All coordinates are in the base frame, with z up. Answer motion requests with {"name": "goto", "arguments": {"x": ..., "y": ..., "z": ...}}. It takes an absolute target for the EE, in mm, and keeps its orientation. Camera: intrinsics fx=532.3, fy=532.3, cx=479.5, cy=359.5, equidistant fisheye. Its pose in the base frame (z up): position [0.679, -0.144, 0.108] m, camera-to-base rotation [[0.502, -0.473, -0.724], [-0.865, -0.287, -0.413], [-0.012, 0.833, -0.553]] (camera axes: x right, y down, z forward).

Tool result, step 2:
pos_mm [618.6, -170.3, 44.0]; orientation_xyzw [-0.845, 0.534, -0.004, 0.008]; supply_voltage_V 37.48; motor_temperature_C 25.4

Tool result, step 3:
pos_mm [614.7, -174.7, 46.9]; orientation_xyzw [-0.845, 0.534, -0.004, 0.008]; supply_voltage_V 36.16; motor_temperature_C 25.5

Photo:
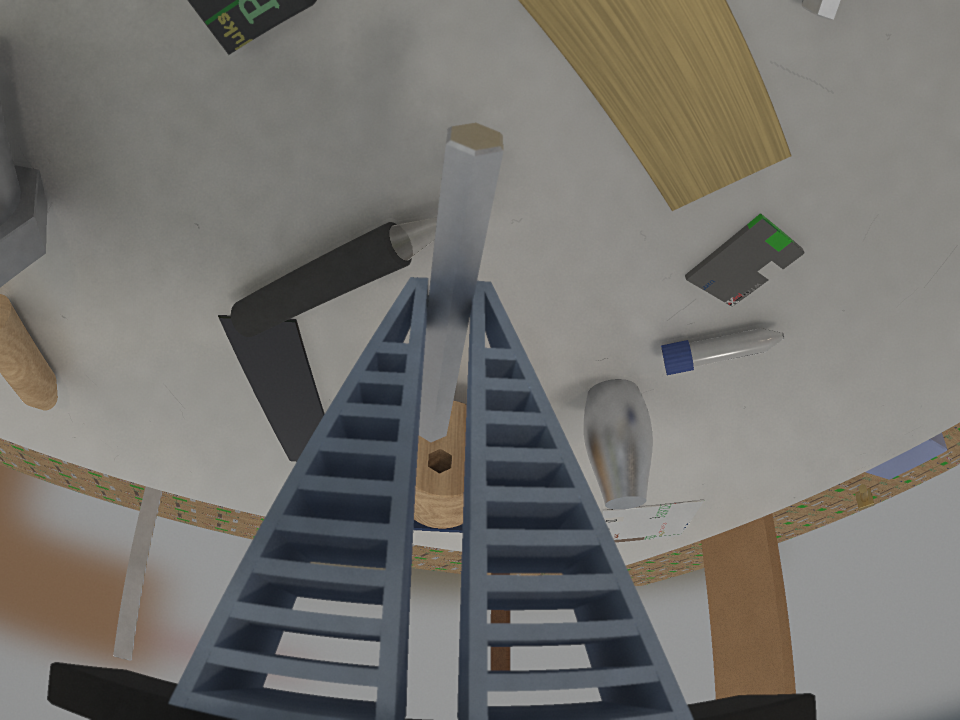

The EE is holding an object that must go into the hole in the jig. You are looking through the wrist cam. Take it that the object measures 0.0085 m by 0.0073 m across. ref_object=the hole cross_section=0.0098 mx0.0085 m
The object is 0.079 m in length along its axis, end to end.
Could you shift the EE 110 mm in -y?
{"name": "goto", "arguments": {"x": 614.7, "y": -284.7, "z": 46.9}}
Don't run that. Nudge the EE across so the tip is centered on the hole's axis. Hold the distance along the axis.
{"name": "goto", "arguments": {"x": 616.2, "y": -178.0, "z": 29.8}}
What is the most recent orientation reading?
[-0.845, 0.534, -0.004, 0.008]
